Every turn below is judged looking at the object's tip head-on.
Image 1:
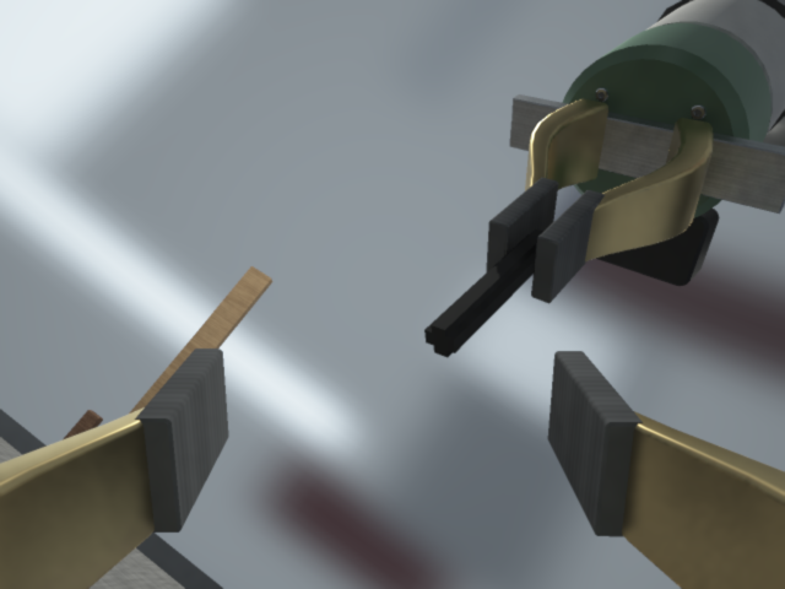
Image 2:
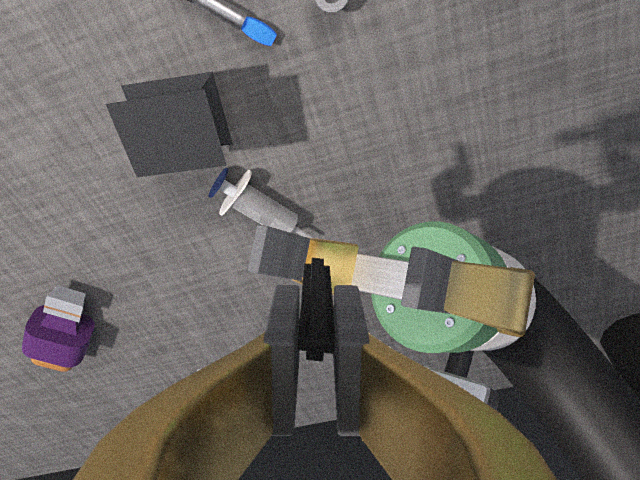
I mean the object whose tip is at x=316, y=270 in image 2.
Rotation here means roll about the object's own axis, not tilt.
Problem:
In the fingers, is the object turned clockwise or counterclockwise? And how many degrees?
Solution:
counterclockwise, 6°
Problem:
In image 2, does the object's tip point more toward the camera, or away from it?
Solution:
away
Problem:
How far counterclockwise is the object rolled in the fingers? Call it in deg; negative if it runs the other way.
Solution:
+6
